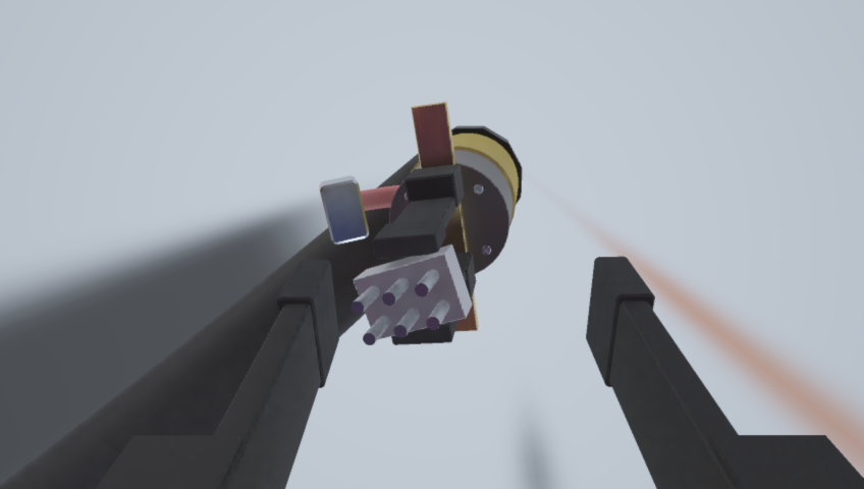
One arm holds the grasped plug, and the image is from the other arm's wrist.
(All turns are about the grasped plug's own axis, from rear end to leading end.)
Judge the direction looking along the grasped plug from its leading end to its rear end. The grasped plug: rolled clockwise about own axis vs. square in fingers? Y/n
no
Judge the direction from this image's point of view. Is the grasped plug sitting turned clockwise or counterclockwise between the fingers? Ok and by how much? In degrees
counterclockwise, 12°
